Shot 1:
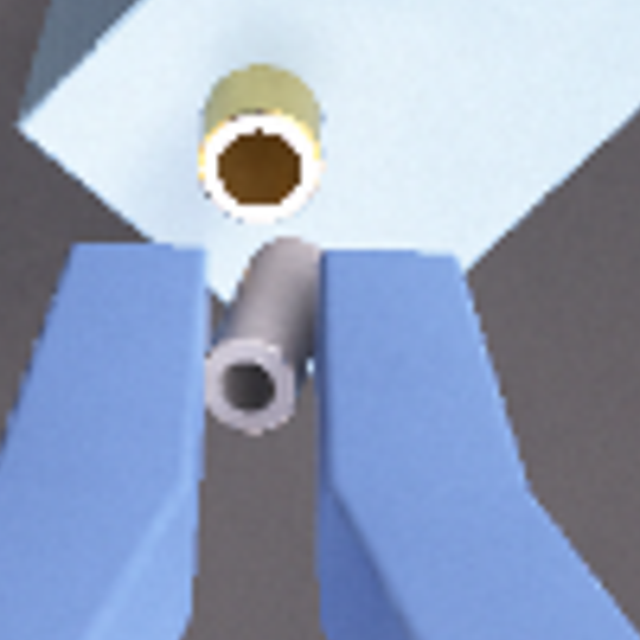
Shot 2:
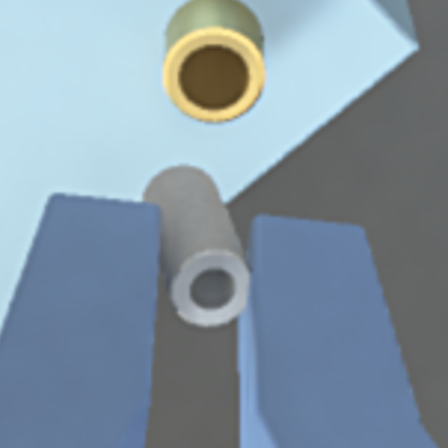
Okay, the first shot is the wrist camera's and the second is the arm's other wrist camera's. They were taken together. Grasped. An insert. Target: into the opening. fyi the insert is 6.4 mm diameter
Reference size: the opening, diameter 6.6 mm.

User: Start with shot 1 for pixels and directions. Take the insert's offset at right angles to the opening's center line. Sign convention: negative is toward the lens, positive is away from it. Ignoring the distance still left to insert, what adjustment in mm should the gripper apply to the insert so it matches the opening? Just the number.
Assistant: 2
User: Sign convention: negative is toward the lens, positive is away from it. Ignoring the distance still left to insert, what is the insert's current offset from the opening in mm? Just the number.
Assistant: -2
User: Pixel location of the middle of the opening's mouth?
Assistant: (259,169)
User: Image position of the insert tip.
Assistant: (292,279)
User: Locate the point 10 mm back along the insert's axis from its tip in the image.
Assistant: (261,352)
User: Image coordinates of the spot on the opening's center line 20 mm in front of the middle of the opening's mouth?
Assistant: (254,295)
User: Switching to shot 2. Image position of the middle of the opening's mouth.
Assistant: (214,77)
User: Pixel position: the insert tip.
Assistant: (180,200)
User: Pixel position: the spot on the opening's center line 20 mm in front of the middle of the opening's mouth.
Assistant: (214,173)
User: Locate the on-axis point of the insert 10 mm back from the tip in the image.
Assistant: (202,260)
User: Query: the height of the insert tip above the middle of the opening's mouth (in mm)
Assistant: 21 mm
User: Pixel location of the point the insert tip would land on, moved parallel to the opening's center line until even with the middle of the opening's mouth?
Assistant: (183,95)
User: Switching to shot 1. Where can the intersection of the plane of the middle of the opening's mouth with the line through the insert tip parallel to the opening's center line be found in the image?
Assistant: (294,145)
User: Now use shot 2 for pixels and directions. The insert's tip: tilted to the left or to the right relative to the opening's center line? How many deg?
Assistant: Left, 11°
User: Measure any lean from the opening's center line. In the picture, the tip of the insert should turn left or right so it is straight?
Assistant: right
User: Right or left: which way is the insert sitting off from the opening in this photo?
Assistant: left
